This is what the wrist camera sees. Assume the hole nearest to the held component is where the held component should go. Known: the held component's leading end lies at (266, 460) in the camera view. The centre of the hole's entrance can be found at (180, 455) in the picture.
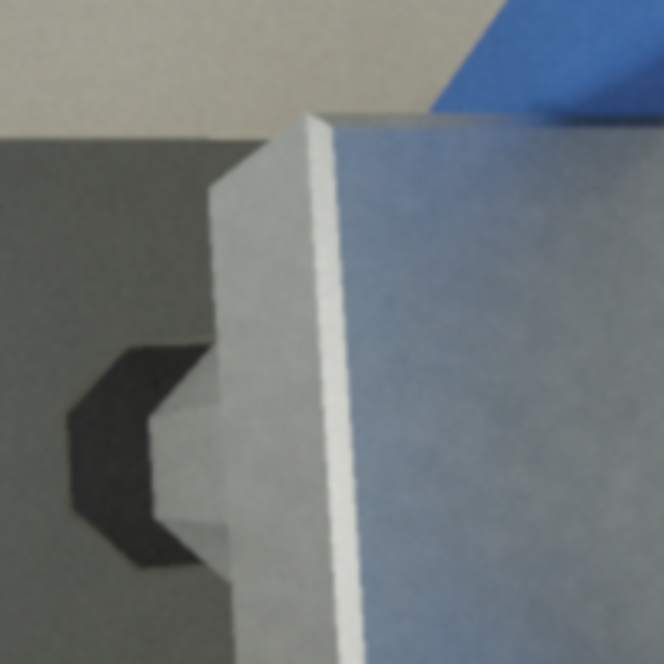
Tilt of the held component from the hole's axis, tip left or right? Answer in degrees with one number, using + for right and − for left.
2

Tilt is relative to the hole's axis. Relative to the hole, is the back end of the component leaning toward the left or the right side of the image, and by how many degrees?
Toward the left side, 2 degrees

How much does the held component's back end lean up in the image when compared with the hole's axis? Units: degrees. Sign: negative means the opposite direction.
1
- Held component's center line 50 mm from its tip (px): (440, 450)
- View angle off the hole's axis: 13 degrees

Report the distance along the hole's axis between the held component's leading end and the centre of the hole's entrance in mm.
Can't tell exactly from nearly end-on: roughly 35 to 56 mm. A look from the side would help.
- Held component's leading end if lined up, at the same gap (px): (267, 456)
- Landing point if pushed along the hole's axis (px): (179, 458)
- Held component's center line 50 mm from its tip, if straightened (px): (457, 465)
